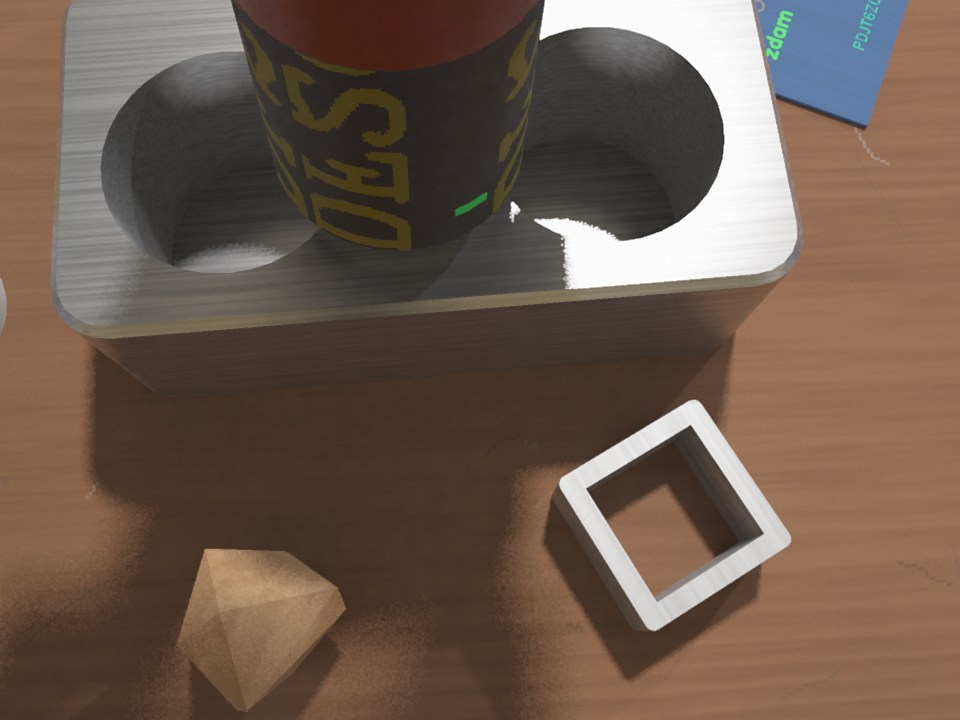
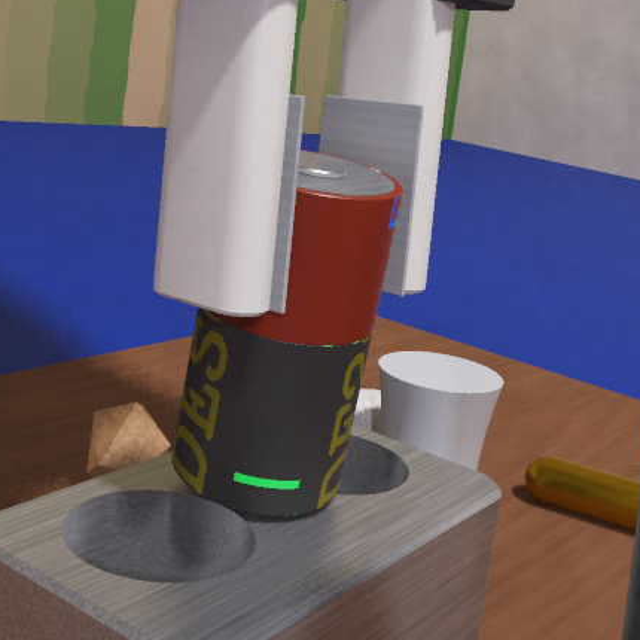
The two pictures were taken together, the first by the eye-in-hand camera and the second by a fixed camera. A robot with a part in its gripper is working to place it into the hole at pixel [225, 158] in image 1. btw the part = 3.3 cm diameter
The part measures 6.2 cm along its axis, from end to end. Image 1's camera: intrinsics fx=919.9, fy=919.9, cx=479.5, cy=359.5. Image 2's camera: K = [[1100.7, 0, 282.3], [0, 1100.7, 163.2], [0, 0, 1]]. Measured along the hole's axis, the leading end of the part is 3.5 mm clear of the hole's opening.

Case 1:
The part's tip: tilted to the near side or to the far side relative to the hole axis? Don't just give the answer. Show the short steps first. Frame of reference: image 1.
If it were straight, the part would be seen about 30° from end-on
It's seen about 36° from end-on
Its tail end leans 36 - 30 = 6° to the far side, so its tip points to the near side
Answer: Near side

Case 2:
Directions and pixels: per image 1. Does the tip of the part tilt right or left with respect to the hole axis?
Left
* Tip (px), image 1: (398, 143)
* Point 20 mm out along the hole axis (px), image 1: (182, 72)
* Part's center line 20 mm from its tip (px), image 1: (392, 36)
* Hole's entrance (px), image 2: (329, 459)
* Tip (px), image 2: (255, 469)
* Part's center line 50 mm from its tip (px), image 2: (303, 226)
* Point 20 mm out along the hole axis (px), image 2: (341, 368)
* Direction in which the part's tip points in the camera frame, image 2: [-0.18, 0.96, 0.22]
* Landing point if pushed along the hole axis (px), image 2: (253, 486)
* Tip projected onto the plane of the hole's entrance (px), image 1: (400, 156)

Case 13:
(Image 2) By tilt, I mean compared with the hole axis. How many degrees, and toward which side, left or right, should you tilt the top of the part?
4 degrees, left

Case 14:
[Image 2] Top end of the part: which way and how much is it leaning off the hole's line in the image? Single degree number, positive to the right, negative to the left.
4°

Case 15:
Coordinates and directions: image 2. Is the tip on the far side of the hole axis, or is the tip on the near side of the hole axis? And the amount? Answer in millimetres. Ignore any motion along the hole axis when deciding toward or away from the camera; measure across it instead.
Near side, 18.8 mm

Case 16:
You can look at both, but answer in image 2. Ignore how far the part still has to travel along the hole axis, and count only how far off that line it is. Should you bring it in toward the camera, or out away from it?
Out away from it
